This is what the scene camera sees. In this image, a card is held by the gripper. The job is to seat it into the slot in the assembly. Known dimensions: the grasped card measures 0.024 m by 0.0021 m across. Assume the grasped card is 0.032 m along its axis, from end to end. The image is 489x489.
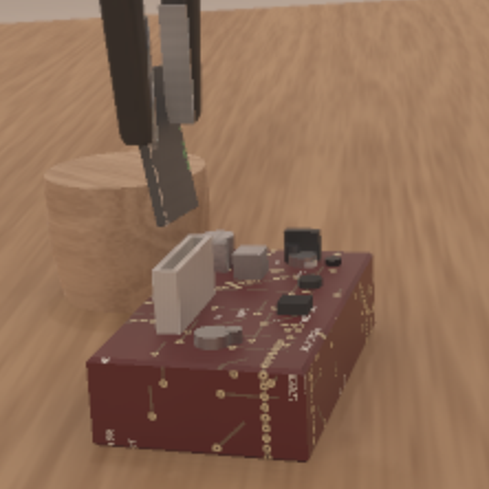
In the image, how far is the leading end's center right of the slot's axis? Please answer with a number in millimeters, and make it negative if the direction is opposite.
-0.3
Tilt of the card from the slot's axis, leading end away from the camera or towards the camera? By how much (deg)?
towards, 9 deg
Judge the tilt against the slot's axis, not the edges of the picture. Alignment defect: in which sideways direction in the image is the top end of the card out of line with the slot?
Left
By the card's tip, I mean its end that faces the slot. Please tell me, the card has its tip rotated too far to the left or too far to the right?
Too far to the right.
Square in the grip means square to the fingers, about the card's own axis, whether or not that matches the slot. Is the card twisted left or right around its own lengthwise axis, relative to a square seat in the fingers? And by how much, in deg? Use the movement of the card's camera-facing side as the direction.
right, 11 deg
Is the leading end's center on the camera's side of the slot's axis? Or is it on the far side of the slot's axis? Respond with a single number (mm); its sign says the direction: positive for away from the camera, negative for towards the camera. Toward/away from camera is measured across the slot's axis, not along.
-6.6
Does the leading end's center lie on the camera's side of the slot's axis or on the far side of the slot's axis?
camera's side
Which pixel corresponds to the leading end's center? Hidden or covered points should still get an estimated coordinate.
[178, 216]
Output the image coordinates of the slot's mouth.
[182, 252]
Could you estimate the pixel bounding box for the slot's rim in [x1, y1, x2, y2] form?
[159, 236, 205, 269]
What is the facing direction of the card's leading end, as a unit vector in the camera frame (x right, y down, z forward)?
[0.23, 0.97, 0.09]
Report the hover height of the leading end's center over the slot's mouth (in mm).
9.9 mm
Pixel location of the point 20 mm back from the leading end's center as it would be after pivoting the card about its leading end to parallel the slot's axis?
[172, 123]
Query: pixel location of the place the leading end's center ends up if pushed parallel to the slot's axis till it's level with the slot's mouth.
[181, 261]
